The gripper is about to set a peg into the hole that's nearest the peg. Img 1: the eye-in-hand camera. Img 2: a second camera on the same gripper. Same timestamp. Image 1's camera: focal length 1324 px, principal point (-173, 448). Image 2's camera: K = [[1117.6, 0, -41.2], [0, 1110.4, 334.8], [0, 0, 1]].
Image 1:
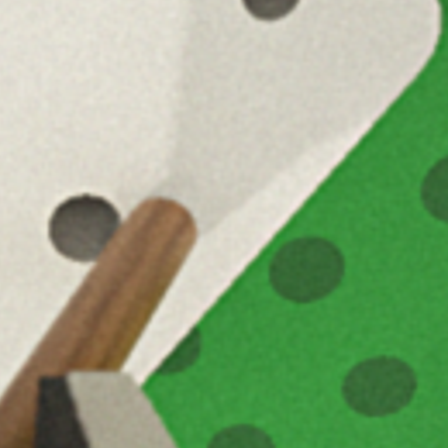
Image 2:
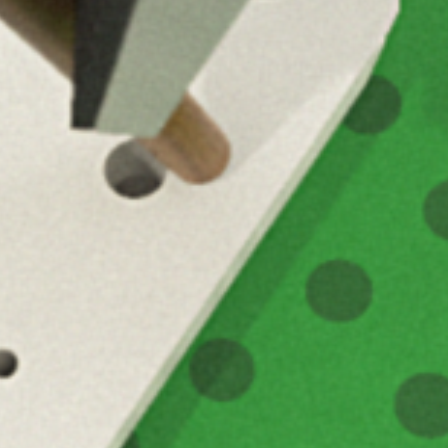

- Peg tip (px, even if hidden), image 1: (162, 229)
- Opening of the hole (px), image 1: (85, 228)
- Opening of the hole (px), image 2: (135, 168)
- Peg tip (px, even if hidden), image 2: (201, 155)
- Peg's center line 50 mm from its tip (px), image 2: (52, 5)
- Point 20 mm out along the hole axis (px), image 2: (129, 113)
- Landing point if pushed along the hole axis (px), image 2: (200, 159)
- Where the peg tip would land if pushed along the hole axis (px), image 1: (161, 223)
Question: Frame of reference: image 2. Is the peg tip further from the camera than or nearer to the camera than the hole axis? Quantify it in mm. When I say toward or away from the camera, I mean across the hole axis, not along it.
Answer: Further, 0.9 mm
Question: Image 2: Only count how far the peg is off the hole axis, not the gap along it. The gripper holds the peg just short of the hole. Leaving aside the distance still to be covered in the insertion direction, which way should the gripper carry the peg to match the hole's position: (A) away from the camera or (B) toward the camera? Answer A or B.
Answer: B
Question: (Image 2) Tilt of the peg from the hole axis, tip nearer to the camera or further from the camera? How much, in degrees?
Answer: Further, 2°
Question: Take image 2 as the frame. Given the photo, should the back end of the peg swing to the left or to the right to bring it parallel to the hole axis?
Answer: Right
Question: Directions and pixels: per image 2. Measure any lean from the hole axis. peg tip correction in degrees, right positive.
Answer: -16
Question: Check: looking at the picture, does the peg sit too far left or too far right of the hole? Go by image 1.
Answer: Too far right
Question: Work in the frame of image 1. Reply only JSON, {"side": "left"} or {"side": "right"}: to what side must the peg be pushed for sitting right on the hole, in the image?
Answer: {"side": "left"}
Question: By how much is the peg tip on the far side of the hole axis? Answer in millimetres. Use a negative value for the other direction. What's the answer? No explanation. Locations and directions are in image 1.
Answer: -0.3
